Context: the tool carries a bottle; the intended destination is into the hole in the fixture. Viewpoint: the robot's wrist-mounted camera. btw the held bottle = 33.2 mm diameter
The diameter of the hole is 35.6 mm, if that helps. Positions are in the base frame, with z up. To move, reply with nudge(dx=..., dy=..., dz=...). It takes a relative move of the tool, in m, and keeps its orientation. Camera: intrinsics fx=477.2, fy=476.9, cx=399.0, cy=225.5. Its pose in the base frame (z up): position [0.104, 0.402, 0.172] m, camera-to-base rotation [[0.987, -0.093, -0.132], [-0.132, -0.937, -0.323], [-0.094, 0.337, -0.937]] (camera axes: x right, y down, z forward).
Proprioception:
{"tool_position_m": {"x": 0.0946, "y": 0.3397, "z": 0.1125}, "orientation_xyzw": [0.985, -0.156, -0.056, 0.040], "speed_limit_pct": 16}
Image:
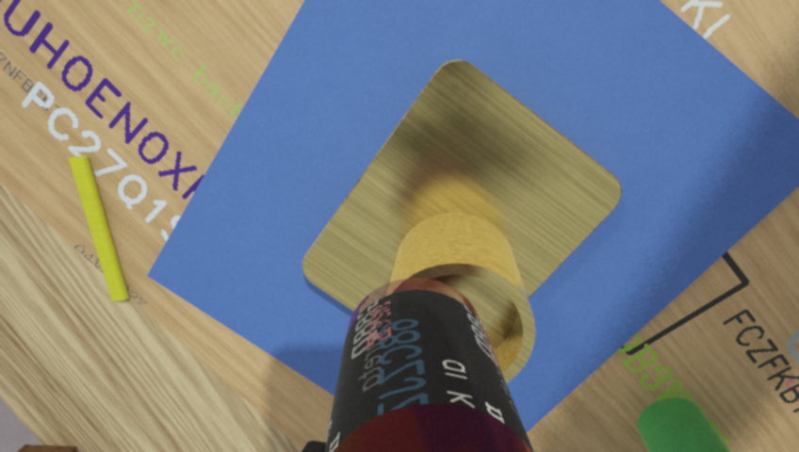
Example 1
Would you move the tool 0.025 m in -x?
nudge(dx=-0.0250, dy=0.0000, dz=0.0000)
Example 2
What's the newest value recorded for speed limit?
16%
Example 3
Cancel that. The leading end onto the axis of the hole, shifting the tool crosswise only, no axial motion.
nudge(dx=0.0098, dy=-0.0078, dz=0.0000)
